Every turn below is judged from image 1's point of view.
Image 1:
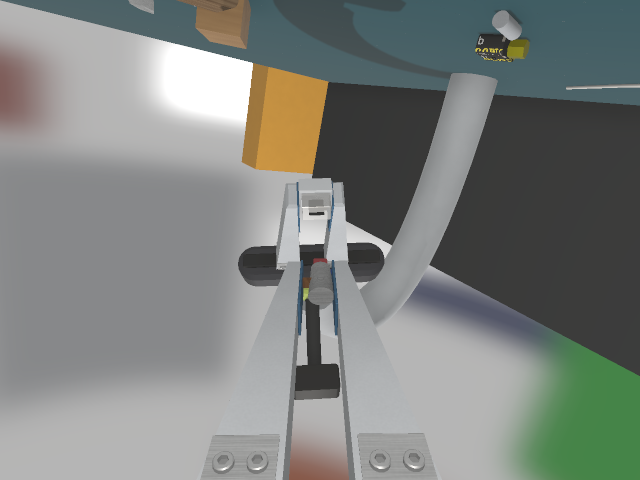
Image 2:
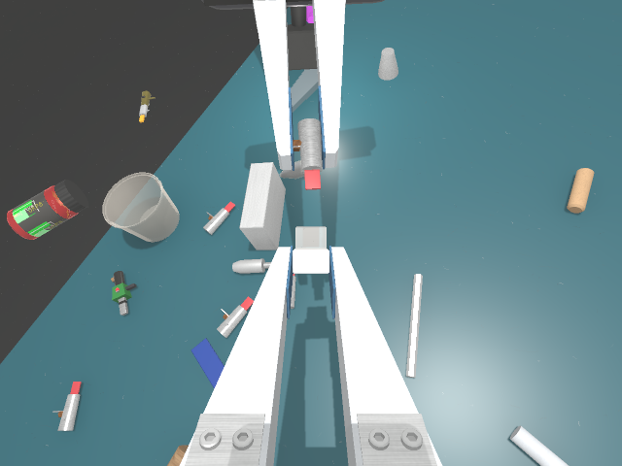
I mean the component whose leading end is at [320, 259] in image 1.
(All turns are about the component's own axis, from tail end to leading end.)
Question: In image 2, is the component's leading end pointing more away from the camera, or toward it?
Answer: toward
